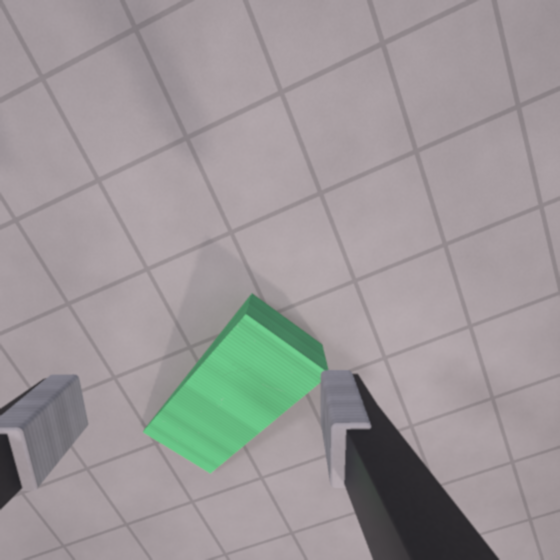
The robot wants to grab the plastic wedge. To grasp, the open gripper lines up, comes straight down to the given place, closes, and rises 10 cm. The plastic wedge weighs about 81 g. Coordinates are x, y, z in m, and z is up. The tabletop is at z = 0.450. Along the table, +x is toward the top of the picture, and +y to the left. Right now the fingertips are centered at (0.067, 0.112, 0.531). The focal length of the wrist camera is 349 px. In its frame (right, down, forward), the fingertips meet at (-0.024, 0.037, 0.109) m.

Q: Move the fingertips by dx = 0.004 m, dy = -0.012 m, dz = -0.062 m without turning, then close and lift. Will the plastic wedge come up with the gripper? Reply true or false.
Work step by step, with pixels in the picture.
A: Open fingertips: (178, 315) and (332, 312)
Their height above the table: 0.019 m
Way in: clear.
The fingers overlap it by 0.012 m from their tips.
They meet a corner or a slope.
That's too steep for friction to hold.
Answer: false

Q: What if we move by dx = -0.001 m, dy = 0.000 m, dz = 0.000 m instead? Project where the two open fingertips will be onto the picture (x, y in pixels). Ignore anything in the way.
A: (85, 402) and (320, 399)

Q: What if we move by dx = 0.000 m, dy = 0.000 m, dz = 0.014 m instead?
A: (56, 431) and (325, 428)
